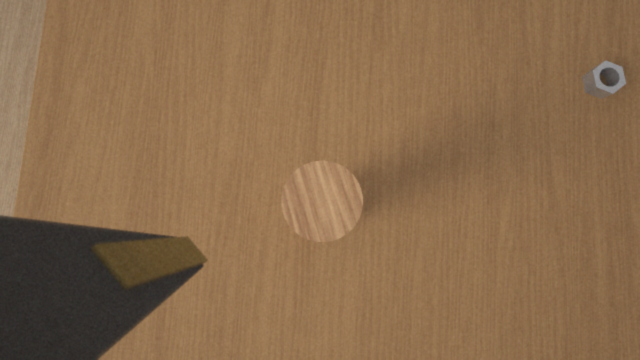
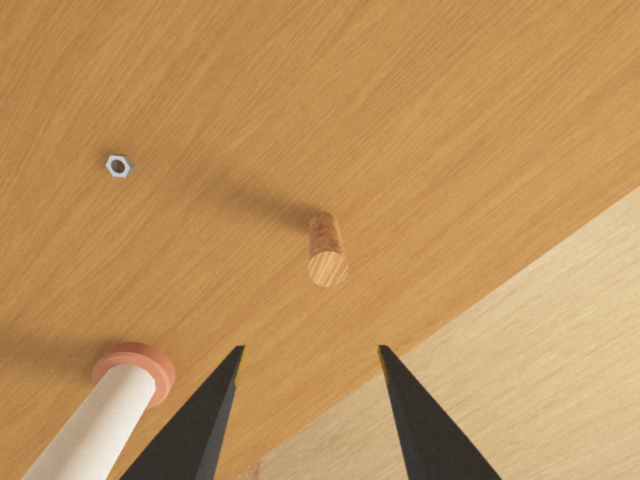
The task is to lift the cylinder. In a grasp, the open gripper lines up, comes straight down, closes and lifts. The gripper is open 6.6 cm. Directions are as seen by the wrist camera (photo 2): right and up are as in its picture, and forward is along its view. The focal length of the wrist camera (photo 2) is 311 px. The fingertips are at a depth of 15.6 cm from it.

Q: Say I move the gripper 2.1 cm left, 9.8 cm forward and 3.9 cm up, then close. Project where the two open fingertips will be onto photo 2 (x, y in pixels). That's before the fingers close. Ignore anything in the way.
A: (248, 257) and (329, 258)

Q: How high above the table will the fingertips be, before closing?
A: 7.6 cm

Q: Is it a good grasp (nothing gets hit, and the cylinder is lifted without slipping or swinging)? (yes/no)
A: no
